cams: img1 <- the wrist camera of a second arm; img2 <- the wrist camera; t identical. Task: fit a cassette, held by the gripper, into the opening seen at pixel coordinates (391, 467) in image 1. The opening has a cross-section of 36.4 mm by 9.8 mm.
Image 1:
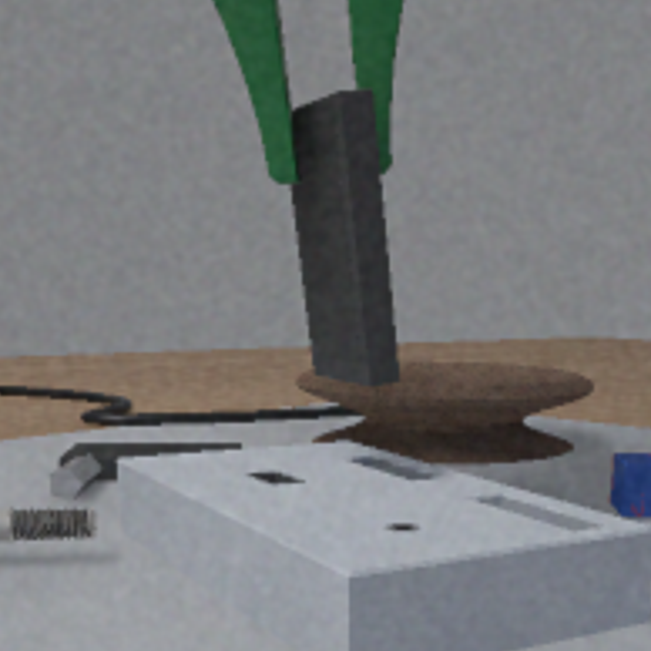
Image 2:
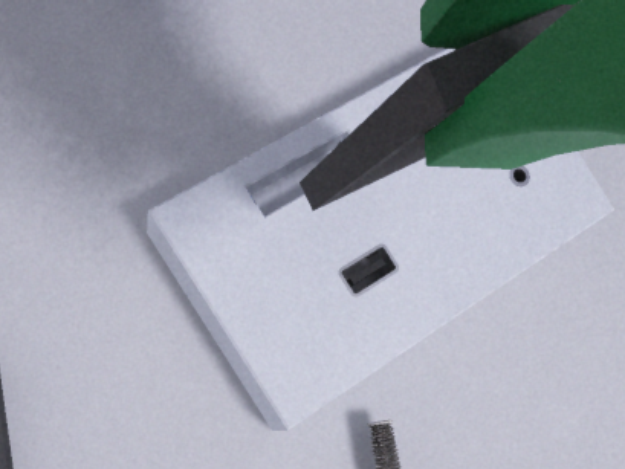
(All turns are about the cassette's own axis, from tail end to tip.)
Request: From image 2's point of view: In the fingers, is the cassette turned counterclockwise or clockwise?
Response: Counterclockwise

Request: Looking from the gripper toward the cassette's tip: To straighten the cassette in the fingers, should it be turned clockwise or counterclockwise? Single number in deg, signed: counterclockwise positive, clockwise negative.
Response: -25
